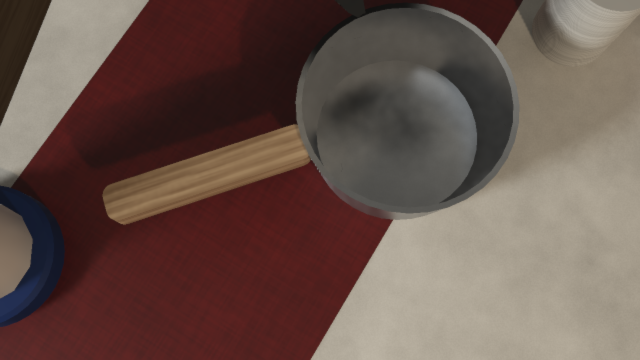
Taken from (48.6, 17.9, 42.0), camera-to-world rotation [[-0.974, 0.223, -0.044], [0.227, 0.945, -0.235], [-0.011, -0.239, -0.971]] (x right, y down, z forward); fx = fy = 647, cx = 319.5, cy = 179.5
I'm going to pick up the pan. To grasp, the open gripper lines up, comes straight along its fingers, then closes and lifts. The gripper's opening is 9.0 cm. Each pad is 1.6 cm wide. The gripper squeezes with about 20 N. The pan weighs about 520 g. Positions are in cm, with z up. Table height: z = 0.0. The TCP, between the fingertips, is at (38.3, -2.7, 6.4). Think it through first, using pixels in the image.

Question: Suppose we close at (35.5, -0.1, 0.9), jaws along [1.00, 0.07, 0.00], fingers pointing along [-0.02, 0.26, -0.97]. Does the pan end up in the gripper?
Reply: Open fingertips: (391, 50) and (513, 14)
Their height above the table: 0.9 cm
Way in: a finger hits the pan at (388, 4).
Answer: No.
